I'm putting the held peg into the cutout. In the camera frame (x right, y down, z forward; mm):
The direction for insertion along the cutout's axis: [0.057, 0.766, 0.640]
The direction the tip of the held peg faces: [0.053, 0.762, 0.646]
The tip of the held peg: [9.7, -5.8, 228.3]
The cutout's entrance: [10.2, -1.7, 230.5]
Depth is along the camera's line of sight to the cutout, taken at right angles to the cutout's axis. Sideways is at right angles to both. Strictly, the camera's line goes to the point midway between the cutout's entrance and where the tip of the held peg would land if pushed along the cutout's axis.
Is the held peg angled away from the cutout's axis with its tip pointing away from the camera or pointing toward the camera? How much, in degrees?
0°

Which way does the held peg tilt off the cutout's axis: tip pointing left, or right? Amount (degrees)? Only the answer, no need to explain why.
0°

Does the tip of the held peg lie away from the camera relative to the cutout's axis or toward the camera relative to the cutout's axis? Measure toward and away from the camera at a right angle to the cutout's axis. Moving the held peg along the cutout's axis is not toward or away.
away

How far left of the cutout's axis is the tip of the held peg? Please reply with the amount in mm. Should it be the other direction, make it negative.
0
